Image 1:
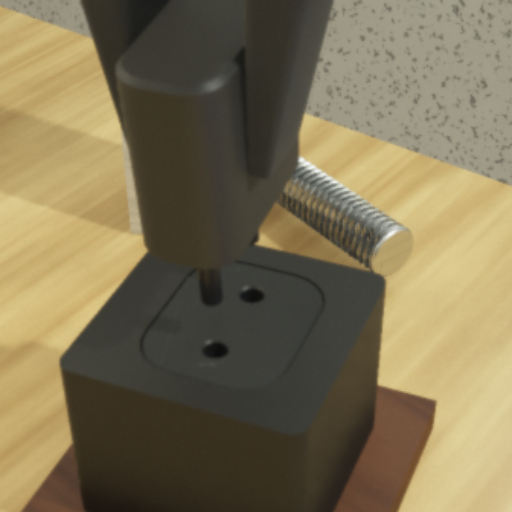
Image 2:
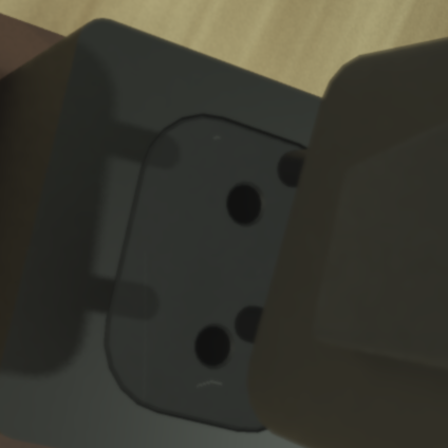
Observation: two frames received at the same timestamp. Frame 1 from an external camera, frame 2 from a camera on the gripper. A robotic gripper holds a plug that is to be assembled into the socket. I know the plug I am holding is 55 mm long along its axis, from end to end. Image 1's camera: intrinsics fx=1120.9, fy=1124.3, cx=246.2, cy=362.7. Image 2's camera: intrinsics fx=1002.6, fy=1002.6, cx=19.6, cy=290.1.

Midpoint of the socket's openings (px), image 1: (234, 320)
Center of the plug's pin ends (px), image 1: (231, 269)
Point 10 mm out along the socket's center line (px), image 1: (233, 281)
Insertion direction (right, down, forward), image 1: [0.01, 0.75, 0.66]
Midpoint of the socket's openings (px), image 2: (230, 274)
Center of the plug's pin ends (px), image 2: (269, 246)
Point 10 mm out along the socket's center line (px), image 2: (274, 273)
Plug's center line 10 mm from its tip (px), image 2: (318, 251)
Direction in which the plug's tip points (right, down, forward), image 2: [-0.29, -0.10, 0.95]
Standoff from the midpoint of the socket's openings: 10.5 mm
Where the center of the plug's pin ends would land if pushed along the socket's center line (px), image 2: (223, 249)
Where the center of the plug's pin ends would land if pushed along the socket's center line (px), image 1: (232, 310)
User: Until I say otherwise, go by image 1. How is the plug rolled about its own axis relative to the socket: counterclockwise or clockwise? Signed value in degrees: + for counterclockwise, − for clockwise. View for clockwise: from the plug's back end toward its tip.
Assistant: 0
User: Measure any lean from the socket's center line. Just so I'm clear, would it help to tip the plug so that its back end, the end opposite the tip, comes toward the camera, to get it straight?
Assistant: No
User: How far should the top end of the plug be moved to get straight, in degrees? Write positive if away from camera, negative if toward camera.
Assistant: +5°
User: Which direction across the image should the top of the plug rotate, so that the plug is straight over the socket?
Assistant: Right
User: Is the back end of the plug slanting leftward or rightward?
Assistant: It slants leftward.
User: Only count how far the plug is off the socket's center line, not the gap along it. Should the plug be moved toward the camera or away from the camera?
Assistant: toward the camera
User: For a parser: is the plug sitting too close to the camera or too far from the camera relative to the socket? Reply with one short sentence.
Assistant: It is too far from the camera.
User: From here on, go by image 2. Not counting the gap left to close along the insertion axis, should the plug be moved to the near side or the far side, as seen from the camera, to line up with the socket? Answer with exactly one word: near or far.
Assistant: far
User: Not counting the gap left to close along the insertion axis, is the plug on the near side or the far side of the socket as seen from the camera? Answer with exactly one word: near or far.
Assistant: near
